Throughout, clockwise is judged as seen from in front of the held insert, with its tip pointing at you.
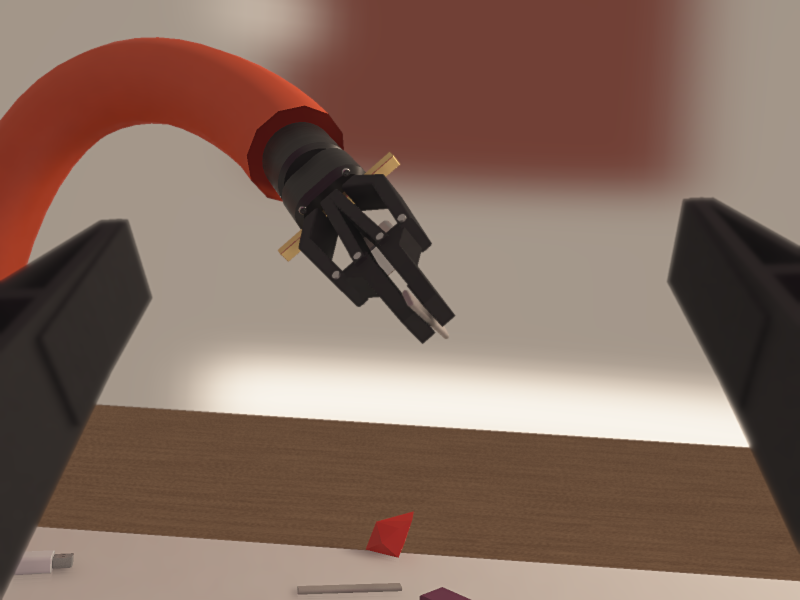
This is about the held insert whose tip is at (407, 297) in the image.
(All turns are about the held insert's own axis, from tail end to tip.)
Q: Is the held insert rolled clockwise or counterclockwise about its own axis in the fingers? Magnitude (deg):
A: 12° clockwise
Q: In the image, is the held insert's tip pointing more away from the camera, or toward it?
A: Toward
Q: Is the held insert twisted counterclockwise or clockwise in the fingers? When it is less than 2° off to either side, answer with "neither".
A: Clockwise
